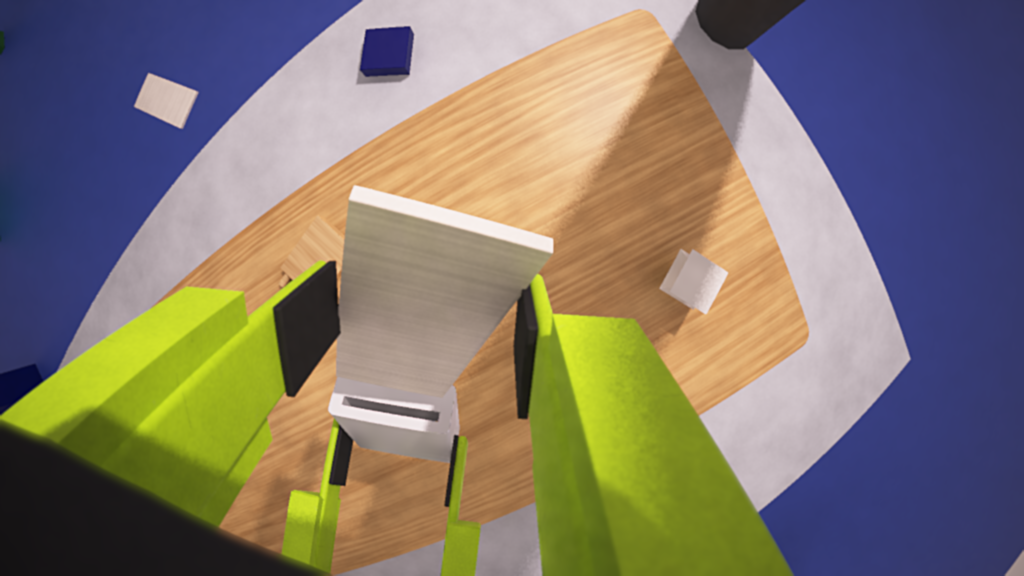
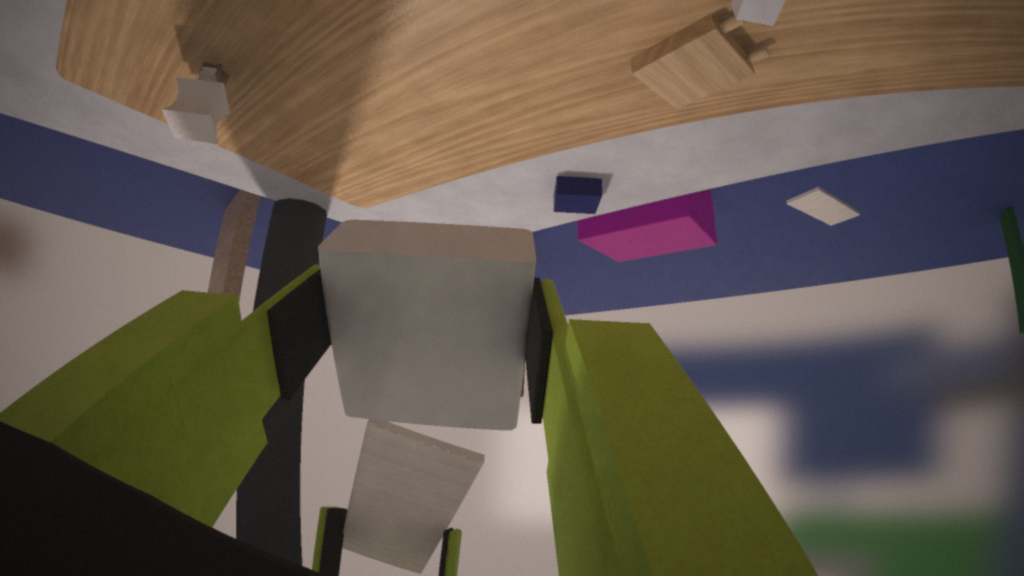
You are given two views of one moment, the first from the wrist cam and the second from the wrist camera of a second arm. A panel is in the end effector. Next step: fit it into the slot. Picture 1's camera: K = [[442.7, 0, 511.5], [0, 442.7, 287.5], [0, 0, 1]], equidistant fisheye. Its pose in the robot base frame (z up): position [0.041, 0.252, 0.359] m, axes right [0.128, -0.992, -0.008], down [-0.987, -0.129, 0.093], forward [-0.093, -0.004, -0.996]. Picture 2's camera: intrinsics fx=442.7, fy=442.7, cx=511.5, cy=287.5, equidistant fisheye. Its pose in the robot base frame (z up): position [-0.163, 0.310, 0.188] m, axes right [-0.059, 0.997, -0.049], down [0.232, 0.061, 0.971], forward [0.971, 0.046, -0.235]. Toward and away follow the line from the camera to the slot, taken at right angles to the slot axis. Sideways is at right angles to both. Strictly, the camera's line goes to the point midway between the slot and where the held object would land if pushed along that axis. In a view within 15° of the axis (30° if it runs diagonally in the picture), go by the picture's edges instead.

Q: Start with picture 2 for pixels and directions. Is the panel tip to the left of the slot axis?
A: Yes
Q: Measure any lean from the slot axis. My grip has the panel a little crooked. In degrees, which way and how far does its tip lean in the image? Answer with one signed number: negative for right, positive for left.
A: -16.7°
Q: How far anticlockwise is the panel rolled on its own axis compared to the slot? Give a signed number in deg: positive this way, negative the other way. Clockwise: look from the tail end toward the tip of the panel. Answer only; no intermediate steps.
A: 4.0
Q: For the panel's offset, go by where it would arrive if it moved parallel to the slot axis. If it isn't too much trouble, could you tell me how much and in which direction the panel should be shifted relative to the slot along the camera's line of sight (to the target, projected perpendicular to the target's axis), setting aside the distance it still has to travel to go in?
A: 4.5 mm toward the camera
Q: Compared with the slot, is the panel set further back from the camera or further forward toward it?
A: Further back
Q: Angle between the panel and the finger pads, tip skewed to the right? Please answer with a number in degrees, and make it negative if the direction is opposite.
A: 16.8
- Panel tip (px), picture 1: [390, 383]
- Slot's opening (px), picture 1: [389, 408]
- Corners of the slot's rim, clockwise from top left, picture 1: [343, 395], [439, 411], [438, 421], [341, 404]
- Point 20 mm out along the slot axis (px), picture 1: [380, 390]
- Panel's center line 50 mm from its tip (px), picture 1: [412, 324]
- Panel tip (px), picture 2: [426, 439]
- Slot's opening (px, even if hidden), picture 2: [430, 409]
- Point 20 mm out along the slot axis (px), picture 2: [433, 452]
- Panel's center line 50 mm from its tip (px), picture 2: [398, 513]
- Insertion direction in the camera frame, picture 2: [0.08, -0.88, -0.46]
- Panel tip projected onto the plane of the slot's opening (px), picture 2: [424, 399]
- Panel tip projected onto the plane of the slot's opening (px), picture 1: [397, 400]
